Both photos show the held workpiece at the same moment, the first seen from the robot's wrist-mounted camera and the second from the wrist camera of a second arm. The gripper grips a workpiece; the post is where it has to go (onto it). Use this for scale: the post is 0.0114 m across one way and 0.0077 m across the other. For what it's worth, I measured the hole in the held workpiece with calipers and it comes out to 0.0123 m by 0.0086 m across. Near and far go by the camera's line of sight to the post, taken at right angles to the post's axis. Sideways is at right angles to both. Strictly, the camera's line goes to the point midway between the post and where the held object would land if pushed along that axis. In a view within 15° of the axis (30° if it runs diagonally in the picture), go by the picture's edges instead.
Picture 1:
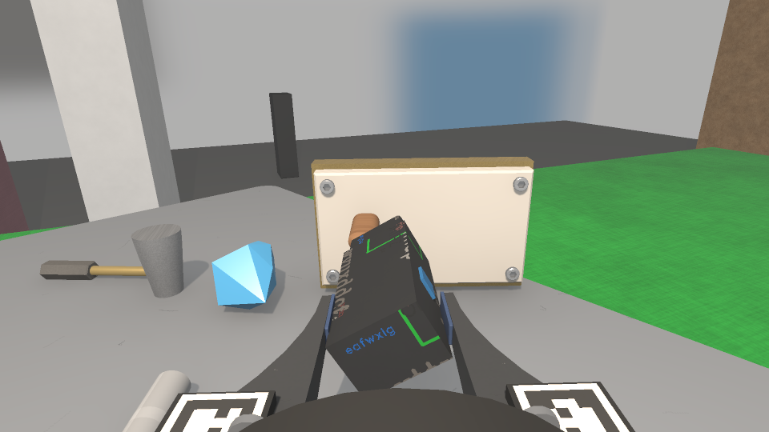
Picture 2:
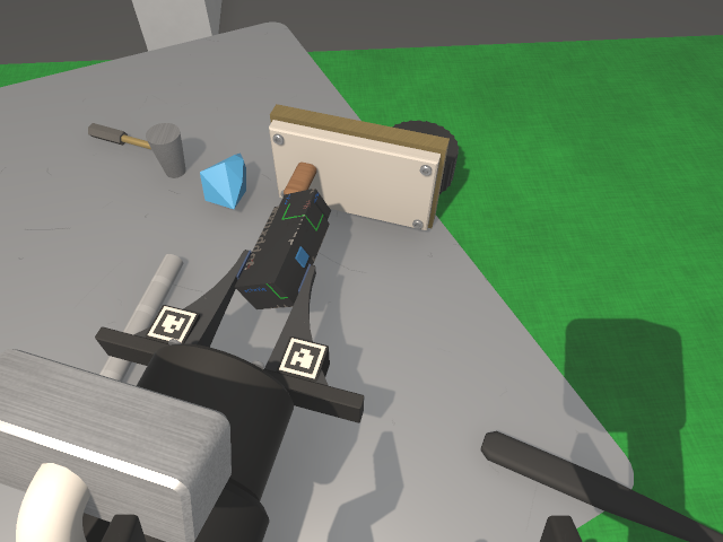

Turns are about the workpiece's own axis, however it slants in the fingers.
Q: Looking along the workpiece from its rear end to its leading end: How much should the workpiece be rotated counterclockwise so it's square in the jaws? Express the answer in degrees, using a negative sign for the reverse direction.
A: -29.1
